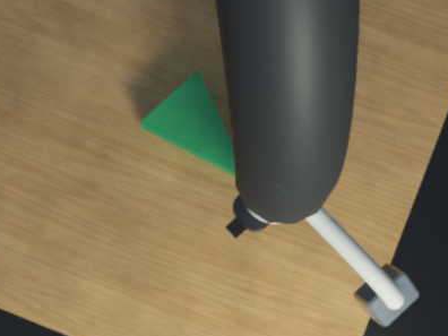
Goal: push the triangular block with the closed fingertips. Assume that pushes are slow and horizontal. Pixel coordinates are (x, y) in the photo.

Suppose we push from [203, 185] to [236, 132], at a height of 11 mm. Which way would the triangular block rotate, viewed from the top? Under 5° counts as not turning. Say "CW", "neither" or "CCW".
CCW
